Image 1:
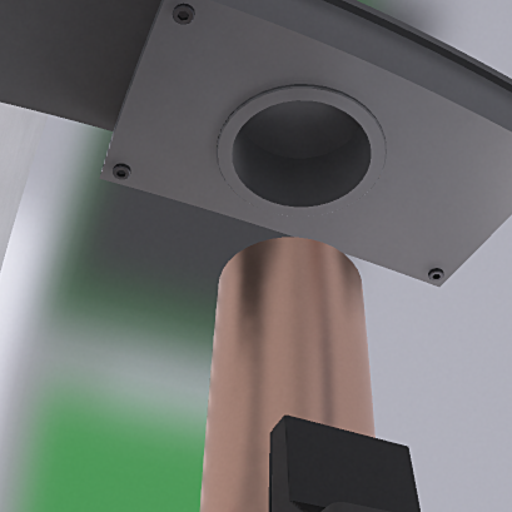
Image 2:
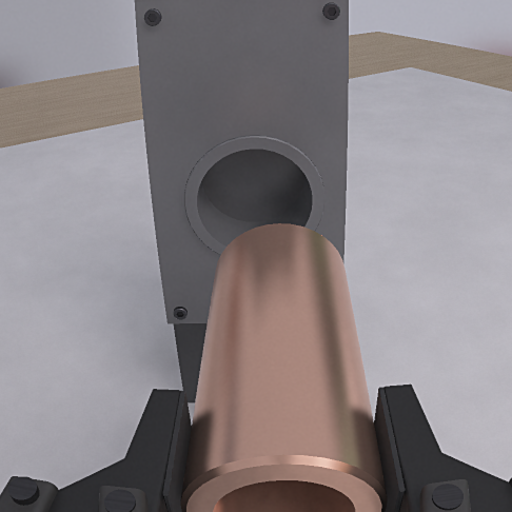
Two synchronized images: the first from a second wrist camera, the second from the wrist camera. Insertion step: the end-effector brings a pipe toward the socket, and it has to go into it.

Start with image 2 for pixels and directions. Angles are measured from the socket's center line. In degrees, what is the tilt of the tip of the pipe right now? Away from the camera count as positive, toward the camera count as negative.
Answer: -2°
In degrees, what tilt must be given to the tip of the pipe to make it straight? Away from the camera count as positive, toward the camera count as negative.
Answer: +2°
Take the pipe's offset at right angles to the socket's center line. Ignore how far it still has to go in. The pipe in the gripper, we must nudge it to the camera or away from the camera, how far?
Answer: To the camera, 1 mm.
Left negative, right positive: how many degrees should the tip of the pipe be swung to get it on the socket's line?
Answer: -3°
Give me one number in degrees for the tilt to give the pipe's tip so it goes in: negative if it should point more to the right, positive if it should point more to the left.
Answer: +3°
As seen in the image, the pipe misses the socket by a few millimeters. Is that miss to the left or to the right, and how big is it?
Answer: To the right, 5 mm
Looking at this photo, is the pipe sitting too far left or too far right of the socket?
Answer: It's sitting too far right.
